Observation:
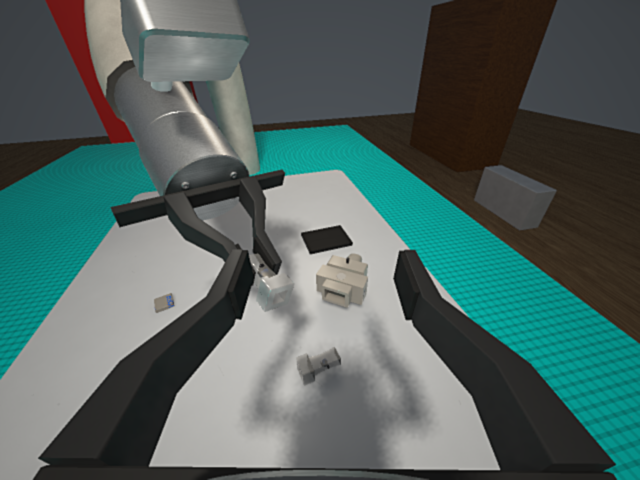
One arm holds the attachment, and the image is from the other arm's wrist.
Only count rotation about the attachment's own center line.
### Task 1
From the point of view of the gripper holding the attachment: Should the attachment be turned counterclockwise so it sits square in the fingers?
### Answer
no
